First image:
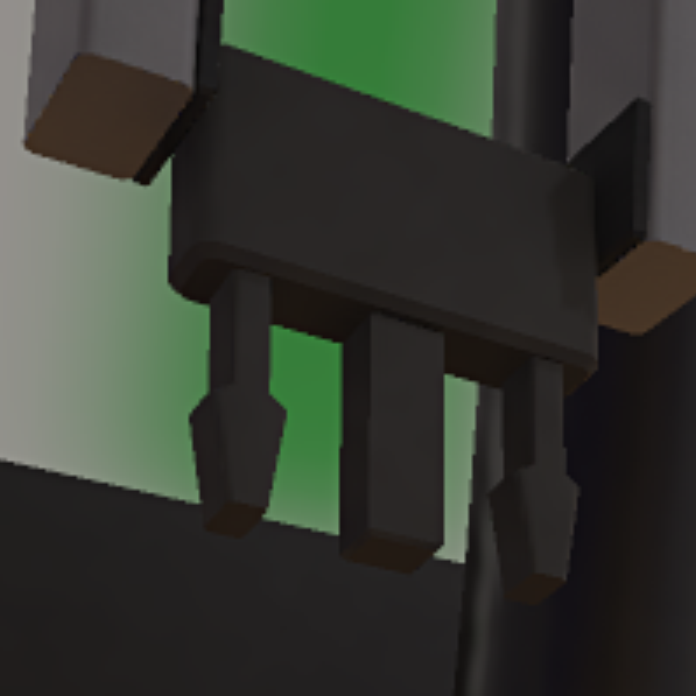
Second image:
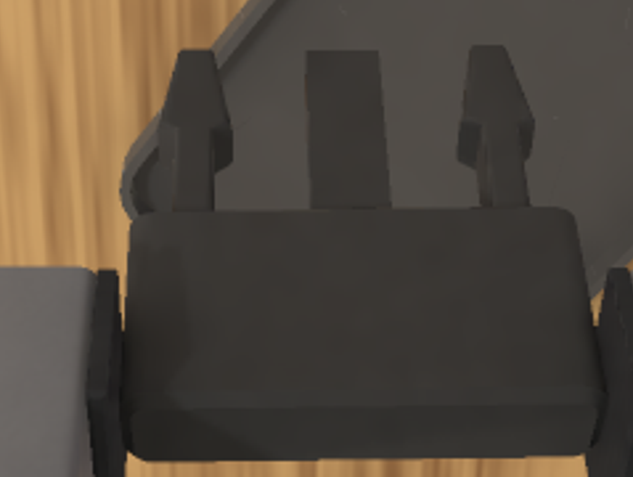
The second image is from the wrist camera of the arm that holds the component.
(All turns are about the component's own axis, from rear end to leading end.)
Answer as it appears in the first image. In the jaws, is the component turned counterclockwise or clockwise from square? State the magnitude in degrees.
clockwise, 1°

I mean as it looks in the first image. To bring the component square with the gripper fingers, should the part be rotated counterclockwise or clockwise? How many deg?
counterclockwise, 1°

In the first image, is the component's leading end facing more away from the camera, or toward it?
toward
